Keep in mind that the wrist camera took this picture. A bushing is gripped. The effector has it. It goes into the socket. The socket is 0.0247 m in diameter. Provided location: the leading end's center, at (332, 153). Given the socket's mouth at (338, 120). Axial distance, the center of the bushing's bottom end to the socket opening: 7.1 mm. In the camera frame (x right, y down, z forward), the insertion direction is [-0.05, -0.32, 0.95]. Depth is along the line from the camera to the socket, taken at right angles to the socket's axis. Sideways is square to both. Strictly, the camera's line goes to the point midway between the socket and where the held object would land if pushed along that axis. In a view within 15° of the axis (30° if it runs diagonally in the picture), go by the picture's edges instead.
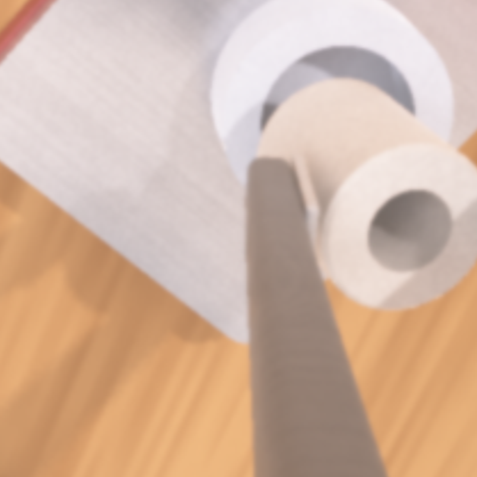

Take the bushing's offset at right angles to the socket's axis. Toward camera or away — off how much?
1 mm away from the camera.
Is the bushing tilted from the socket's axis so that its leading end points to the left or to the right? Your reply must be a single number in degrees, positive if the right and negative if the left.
-8
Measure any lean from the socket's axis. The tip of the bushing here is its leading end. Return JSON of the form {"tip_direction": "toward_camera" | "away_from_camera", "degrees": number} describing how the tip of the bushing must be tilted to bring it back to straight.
{"tip_direction": "away_from_camera", "degrees": 5}
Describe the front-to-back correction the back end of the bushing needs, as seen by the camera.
Leaning toward the camera
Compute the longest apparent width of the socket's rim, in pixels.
158
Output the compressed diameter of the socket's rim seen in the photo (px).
142
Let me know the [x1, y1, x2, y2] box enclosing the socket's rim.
[260, 45, 414, 191]
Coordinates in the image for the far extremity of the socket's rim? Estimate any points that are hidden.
(374, 180)
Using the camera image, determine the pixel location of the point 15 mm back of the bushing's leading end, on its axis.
(371, 193)
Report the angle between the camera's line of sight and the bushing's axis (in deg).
31
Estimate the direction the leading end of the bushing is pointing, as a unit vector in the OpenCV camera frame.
[-0.21, -0.32, 0.92]
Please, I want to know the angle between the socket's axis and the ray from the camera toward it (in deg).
24
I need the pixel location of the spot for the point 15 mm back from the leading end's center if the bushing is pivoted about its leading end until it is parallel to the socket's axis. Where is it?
(355, 193)
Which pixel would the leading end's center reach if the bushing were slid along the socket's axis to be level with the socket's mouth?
(322, 136)
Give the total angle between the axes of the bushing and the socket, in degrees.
9
